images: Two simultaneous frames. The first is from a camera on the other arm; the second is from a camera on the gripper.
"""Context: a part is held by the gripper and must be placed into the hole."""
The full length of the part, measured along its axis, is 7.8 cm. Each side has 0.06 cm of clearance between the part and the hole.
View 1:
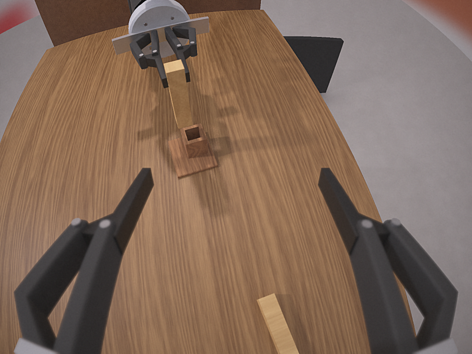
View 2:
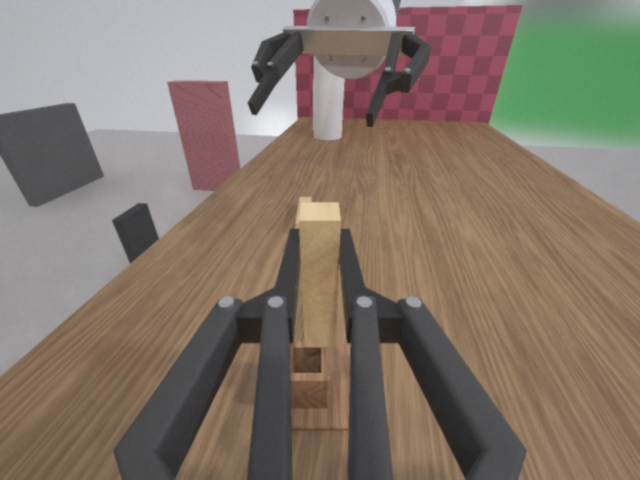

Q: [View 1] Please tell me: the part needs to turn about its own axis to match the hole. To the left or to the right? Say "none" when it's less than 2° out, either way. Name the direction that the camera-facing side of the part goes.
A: none

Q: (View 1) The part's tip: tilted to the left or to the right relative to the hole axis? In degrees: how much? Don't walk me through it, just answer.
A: 0°

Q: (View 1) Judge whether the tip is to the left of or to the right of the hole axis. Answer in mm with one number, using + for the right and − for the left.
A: -8.3

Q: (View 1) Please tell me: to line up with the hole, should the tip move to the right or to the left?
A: right
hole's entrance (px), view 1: (193, 133)
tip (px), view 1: (183, 121)
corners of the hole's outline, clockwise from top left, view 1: (184, 130), (198, 126), (202, 136), (187, 141)
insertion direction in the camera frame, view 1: [-0.03, 0.50, 0.87]
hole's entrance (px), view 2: (306, 359)
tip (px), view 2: (320, 334)
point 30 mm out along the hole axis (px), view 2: (305, 325)
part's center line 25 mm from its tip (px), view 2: (320, 302)
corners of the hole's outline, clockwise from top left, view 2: (293, 347), (321, 347), (321, 372), (290, 372)
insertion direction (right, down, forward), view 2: [0.00, 0.85, 0.53]
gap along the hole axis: 24.0 mm
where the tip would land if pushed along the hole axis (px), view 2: (320, 360)
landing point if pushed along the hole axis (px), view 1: (186, 134)

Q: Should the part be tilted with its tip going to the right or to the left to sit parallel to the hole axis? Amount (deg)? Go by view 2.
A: 0°

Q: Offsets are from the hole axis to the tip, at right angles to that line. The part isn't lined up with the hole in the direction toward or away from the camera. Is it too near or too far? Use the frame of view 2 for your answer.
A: Too near

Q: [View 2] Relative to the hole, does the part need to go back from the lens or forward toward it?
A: Back from the lens, 1.2 mm.
